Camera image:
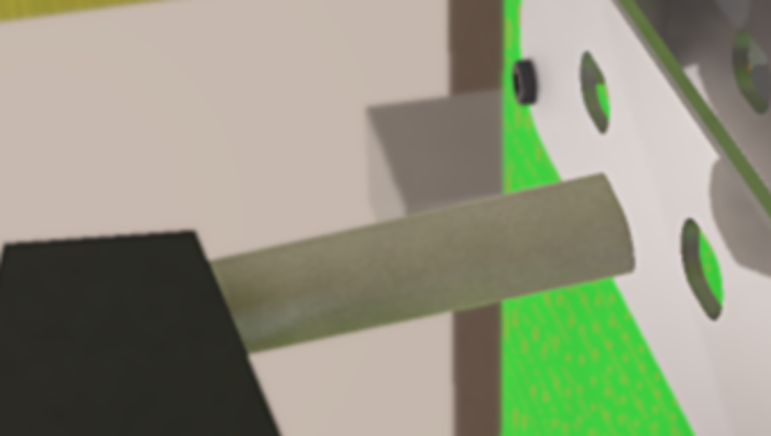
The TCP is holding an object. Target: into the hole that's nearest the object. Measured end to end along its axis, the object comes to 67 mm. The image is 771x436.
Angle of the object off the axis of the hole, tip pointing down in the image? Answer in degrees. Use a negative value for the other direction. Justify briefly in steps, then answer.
Tip at (616, 222)
30 mm back along its center line: (275, 296)
If it were straight, that would be at (270, 264)
The difference has a component of 32.4 px down in the image
At about 11.28 px/mm, that's 32.4 / 11.28 = 2.9 mm
Its rear end leans asin(2.9 / 30) = 6° that way, so its tip points up in the image
=> -6
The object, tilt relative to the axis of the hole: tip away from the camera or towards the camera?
towards
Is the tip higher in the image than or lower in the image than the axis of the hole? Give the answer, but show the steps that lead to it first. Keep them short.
Tip at (616, 222), hole at (701, 268)
Gap along the axis ≈ 7.1 mm
Pushed straight in, it lands at (700, 211)
Its miss has a component of 56.5 px up in the image
Scale that way ≈ 11.53 px/mm
Offset = 56.5 / 11.53 = 4.9 mm
=> higher
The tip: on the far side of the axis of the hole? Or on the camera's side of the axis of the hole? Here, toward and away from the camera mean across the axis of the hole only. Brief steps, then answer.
Tip at (616, 222), hole at (701, 268)
Gap along the axis ≈ 7.1 mm
Pushed straight in, it lands at (700, 211)
Its miss has a component of 7.4 px towards the camera
Scale that way ≈ 3.91 px/mm
Offset = 7.4 / 3.91 = 1.9 mm
=> camera's side
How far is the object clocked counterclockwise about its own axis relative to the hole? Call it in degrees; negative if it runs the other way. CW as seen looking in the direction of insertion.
-8
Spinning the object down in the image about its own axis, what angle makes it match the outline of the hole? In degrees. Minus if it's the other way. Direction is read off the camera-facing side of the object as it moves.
-8
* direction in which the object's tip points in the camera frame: [0.96, -0.22, -0.14]
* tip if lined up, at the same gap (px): (618, 278)
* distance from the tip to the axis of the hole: 5.3 mm
